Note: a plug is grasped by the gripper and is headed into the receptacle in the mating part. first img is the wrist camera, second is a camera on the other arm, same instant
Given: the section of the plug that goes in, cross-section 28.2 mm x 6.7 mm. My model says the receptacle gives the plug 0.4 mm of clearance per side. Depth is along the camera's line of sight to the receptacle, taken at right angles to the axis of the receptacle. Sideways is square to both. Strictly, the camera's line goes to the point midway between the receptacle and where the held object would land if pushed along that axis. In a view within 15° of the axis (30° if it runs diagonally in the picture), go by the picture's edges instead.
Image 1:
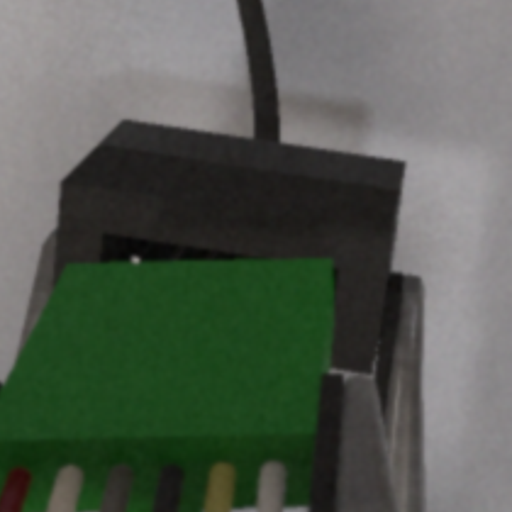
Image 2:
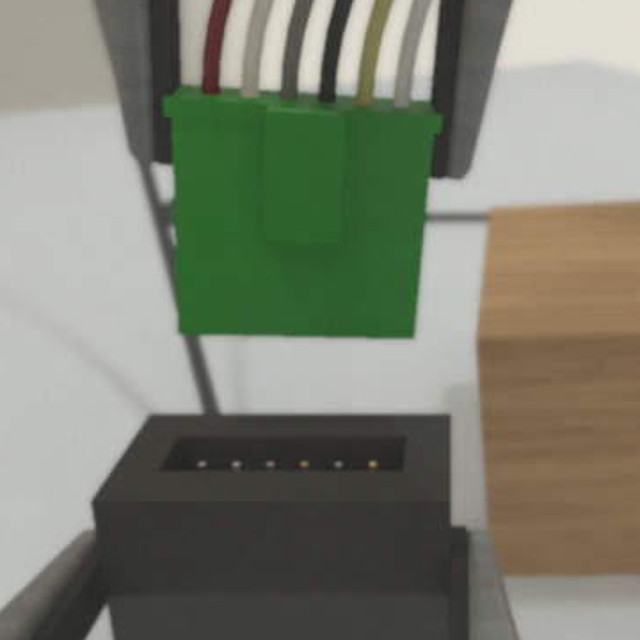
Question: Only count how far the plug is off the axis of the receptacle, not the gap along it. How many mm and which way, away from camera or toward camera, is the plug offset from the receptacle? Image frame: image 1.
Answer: 6.5 mm toward the camera.
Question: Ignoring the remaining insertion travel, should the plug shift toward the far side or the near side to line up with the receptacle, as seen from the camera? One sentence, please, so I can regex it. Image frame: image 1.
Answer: It should shift toward the far side.
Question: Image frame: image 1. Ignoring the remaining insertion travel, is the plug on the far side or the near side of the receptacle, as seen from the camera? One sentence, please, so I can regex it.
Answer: It is on the near side.
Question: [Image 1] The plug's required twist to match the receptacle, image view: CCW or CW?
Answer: CW
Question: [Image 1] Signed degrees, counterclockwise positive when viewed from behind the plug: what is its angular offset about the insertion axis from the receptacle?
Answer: +8
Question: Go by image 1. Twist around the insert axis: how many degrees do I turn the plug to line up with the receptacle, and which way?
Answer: 8°, clockwise
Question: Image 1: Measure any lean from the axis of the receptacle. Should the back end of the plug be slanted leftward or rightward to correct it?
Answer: It should be slanted leftward.
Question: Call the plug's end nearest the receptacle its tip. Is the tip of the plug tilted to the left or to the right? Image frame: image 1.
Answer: The tip is tilted to the left.
